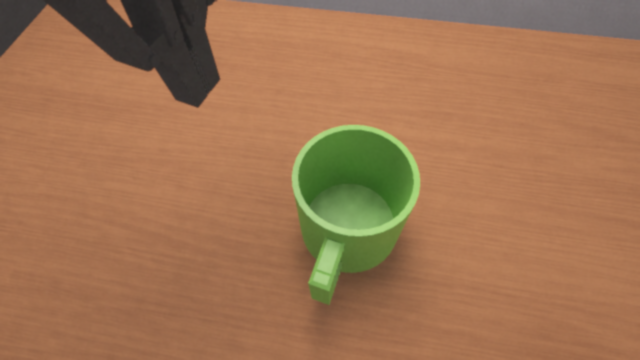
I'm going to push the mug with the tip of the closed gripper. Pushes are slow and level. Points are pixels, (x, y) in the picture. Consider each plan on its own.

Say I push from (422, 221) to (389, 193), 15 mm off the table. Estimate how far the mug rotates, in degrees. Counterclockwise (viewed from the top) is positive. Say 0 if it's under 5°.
22

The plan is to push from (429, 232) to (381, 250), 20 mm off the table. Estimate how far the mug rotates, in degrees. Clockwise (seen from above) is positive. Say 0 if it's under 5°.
17

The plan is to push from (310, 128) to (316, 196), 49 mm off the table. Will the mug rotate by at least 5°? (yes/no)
yes

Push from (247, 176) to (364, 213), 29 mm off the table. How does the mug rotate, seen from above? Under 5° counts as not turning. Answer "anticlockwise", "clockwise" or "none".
clockwise
